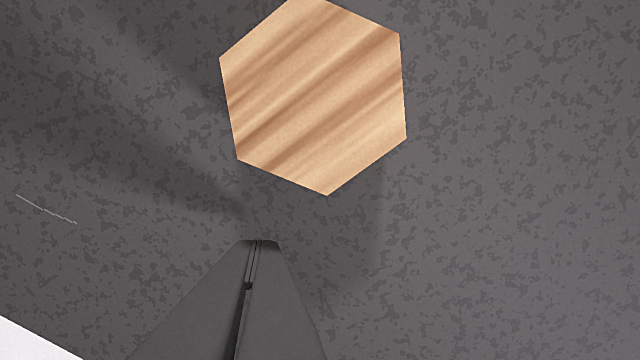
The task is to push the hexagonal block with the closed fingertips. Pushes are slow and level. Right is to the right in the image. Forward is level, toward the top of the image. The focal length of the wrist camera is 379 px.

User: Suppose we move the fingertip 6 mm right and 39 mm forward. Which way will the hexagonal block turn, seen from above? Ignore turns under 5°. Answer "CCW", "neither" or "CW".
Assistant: CW

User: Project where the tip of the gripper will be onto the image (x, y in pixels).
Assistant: (273, 121)

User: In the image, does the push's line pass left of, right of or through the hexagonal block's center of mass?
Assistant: Left of it
